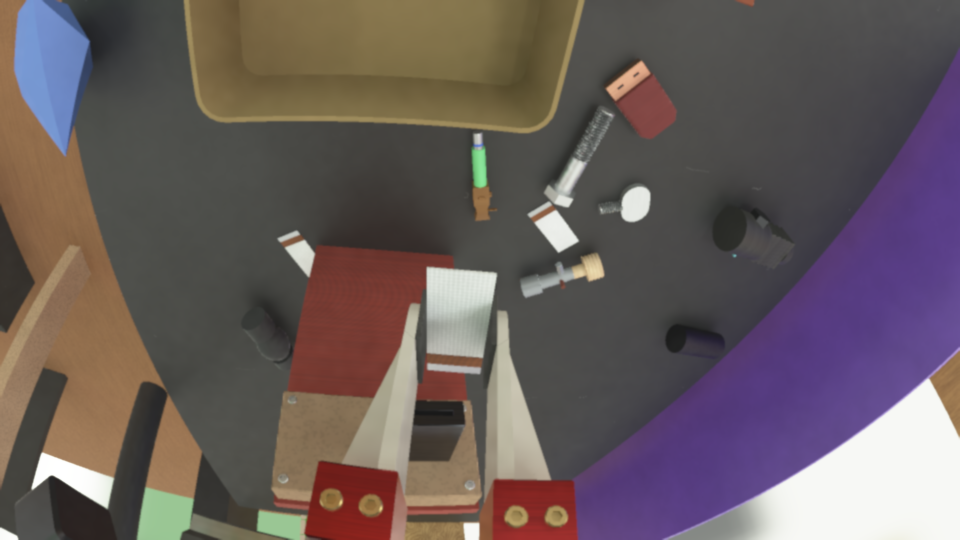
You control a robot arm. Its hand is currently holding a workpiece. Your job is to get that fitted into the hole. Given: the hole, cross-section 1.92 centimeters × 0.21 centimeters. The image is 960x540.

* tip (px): (453, 370)
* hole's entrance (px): (429, 412)
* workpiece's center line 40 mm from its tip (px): (459, 293)
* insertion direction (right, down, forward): [-0.21, 0.71, 0.68]
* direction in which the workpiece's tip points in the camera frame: [-0.09, 0.71, 0.70]
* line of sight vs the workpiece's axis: 32.1°
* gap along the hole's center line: 31 mm
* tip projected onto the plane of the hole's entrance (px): (441, 410)
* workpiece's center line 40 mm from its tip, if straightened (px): (477, 293)

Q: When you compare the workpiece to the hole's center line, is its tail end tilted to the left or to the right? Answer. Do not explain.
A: left

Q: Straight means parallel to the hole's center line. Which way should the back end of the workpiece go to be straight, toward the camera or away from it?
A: Away from the camera, by 2.0°.

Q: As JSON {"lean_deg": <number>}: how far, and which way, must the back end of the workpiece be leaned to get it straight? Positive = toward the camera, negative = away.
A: {"lean_deg": -2.0}

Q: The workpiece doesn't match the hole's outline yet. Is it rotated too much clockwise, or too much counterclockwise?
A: It's rotated too much clockwise.

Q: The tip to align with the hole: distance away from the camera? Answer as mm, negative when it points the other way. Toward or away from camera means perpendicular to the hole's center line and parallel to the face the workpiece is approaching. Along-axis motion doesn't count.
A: -2

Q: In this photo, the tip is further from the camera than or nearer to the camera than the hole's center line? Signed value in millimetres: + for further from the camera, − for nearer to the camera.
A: 2

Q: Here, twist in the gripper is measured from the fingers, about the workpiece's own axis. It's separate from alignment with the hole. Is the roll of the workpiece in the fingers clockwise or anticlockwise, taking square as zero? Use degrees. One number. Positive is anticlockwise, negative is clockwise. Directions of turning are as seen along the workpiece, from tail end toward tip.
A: 0.0
